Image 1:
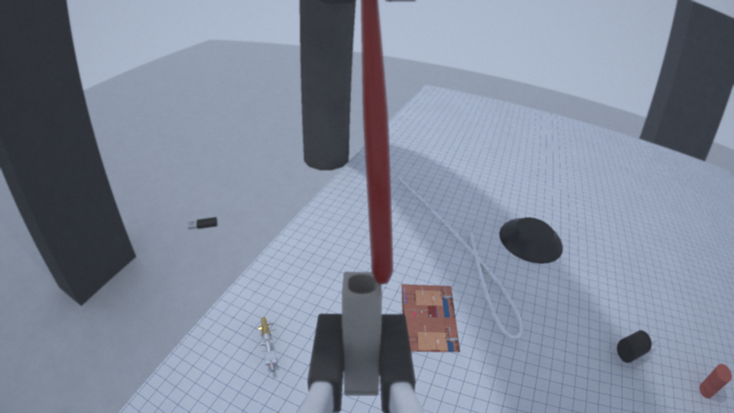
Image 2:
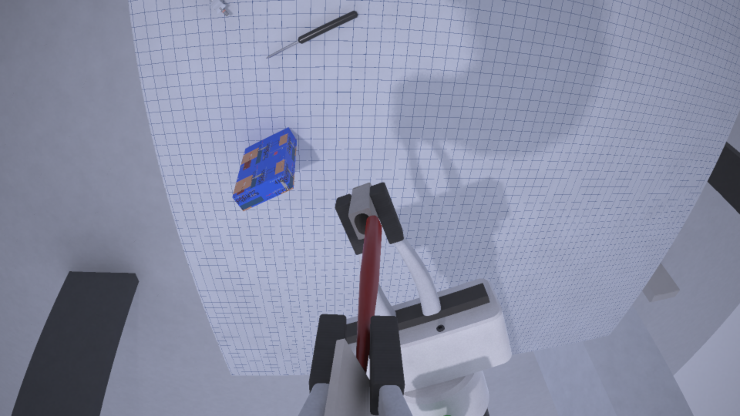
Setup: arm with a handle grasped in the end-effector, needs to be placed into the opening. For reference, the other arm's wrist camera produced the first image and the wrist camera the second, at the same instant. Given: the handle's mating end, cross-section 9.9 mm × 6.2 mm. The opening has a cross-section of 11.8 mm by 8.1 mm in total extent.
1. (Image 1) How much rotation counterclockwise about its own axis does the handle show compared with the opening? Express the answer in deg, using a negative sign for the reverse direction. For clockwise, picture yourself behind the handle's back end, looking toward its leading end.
0
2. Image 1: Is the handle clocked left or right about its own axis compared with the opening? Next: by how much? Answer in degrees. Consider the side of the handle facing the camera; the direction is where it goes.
0°
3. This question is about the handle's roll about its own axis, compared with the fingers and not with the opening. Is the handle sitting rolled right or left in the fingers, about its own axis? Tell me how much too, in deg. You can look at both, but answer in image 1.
Right, 23°
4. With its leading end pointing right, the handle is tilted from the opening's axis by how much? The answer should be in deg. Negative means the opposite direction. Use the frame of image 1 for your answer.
4
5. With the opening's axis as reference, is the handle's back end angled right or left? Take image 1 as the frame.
Left
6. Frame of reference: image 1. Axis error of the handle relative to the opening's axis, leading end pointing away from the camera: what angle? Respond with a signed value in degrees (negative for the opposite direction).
4
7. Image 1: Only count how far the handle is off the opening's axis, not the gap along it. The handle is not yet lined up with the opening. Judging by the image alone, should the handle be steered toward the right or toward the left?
Toward the left
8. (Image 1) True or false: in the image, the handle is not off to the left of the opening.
True
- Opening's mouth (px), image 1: [362, 283]
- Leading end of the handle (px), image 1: [382, 278]
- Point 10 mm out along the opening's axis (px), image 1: [362, 252]
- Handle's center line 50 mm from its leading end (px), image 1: [374, 103]
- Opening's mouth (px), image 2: [363, 224]
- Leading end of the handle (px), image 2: [374, 220]
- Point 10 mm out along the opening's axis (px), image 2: [363, 233]
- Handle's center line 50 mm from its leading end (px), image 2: [369, 283]
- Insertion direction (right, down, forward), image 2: [0.01, -0.38, 0.92]
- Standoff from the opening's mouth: 1.2 mm
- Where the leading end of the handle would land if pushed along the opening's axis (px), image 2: [374, 219]
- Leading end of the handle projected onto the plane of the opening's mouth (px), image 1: [382, 282]
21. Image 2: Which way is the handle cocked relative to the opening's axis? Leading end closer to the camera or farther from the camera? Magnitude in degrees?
Closer, 5°
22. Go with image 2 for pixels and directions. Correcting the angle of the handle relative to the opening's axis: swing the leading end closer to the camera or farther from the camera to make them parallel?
Farther
